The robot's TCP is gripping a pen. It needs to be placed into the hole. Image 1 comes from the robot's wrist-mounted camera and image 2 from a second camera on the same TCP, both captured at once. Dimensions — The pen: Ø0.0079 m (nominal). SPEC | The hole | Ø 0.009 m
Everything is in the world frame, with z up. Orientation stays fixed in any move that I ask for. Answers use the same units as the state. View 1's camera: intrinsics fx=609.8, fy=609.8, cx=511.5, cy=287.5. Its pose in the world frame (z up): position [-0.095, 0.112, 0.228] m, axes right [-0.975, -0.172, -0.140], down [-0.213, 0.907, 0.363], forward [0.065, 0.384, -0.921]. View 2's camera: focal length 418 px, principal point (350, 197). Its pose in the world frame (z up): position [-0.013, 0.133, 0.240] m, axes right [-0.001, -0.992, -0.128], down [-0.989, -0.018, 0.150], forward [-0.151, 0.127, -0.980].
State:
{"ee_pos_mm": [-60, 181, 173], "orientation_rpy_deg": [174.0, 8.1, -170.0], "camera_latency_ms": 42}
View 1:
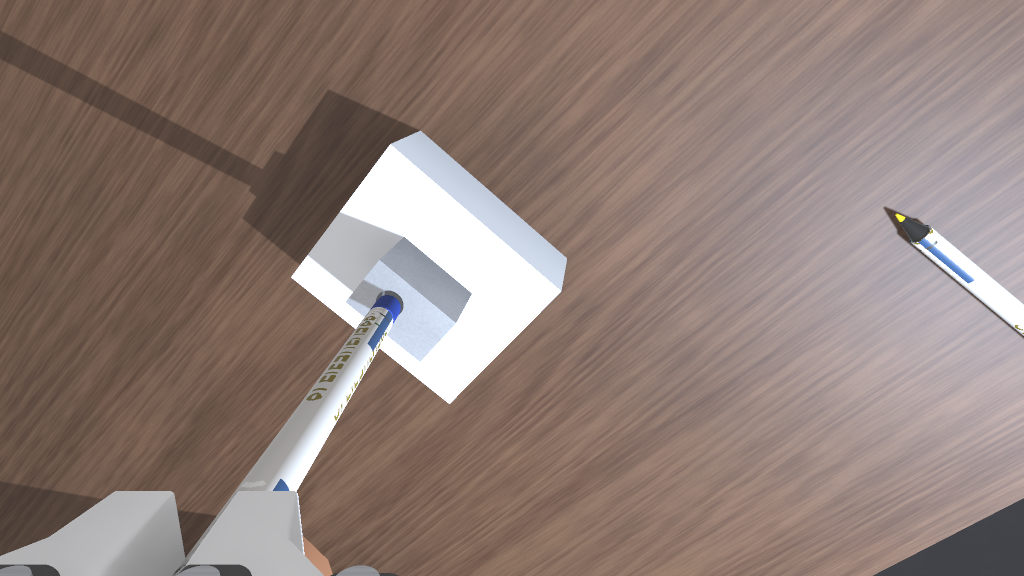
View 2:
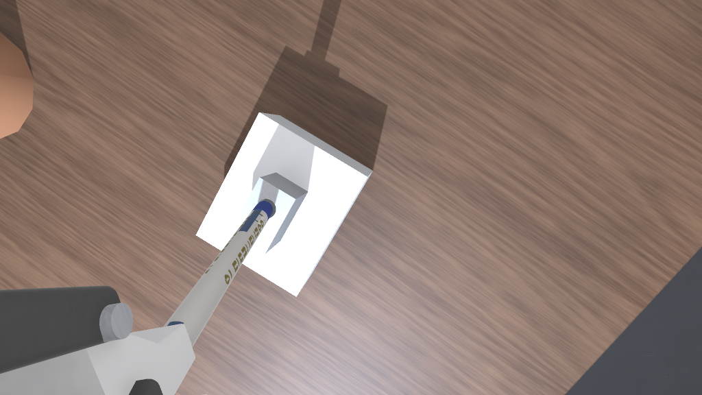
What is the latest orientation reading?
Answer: [174.0, 8.1, -170.0]
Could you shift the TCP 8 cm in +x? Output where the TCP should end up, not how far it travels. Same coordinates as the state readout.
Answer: [20, 181, 173]
